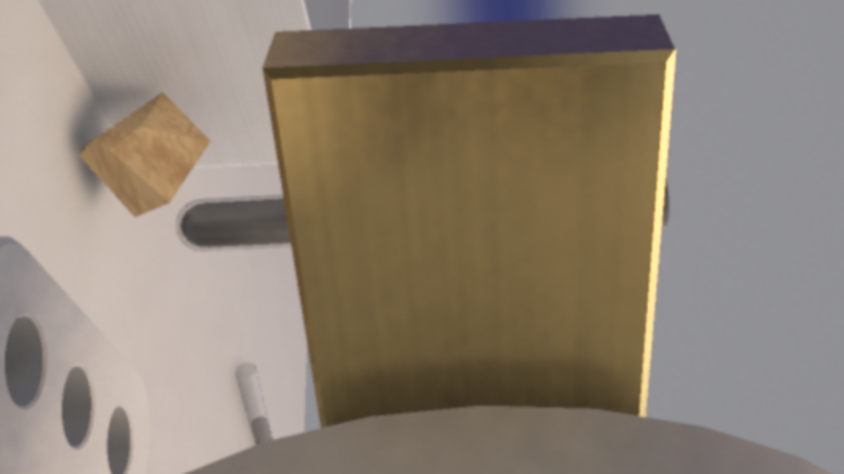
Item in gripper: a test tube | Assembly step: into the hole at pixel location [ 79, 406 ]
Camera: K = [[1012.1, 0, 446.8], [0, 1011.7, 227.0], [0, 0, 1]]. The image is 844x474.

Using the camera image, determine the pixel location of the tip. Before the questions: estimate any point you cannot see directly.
[176, 226]
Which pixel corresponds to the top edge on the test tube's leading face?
[176, 214]
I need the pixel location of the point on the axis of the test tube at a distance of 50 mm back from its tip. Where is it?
[488, 209]
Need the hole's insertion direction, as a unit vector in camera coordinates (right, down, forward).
[-1.00, 0.04, 0.03]
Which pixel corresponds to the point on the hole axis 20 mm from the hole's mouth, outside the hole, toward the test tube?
[206, 401]
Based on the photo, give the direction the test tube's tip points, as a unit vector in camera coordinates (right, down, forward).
[-1.00, 0.05, 0.01]
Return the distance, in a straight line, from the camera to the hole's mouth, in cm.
16.9 cm
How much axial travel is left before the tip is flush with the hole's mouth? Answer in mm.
15 mm
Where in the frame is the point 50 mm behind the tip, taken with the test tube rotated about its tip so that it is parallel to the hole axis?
[488, 214]
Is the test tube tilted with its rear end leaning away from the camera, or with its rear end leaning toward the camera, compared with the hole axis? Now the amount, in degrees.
away, 1°
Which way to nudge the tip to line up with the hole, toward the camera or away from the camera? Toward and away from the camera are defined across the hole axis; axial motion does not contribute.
toward
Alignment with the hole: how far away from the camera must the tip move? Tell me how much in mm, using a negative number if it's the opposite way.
-3
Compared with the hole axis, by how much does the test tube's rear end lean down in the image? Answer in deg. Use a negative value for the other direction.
-1
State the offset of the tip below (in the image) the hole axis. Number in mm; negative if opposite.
-28
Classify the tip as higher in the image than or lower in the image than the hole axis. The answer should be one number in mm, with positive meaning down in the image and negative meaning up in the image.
-28
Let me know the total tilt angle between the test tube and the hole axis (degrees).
1°
